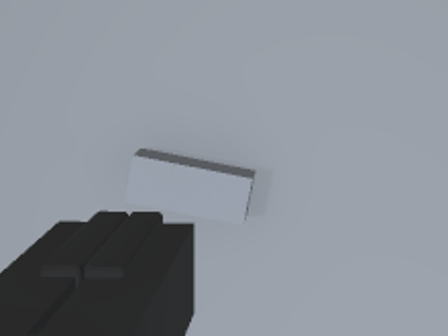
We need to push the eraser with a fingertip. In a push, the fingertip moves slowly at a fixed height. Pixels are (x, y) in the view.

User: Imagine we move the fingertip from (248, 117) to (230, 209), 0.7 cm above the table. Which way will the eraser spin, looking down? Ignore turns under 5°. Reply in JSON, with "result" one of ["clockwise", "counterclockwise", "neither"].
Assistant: {"result": "clockwise"}
